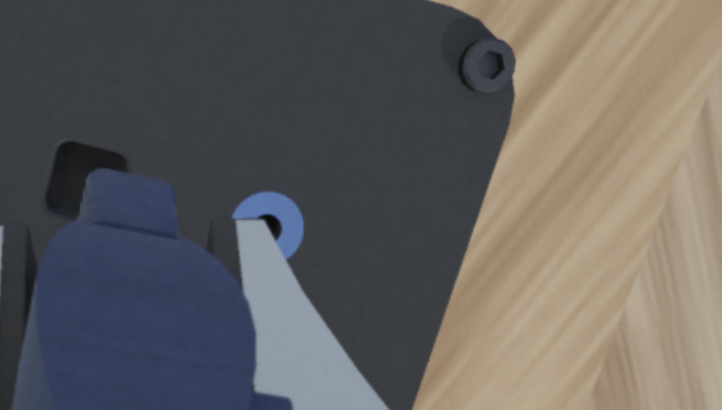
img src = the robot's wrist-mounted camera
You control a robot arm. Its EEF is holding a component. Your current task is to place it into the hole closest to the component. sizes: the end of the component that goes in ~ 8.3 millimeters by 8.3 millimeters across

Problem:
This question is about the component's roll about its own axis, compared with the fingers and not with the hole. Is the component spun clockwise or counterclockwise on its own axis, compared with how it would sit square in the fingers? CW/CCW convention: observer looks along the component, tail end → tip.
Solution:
Clockwise
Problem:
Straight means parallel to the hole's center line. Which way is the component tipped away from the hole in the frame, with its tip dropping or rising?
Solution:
rising
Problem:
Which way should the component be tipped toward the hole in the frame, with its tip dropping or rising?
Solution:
dropping
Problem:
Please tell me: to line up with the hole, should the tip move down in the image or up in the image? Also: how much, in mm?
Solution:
Up, 0.6 mm
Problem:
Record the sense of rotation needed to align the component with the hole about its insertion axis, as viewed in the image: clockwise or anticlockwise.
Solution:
clockwise
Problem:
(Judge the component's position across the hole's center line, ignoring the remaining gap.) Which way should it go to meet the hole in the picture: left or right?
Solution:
Left
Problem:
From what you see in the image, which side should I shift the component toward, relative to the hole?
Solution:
The left
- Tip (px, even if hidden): (123, 210)
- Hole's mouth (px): (85, 183)
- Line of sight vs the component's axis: 29°
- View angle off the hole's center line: 5°
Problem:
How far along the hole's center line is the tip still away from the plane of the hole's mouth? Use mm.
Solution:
Hard to tell when looking along the axis: probably 18 to 29 mm. A side view would help.
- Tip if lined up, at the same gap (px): (82, 204)
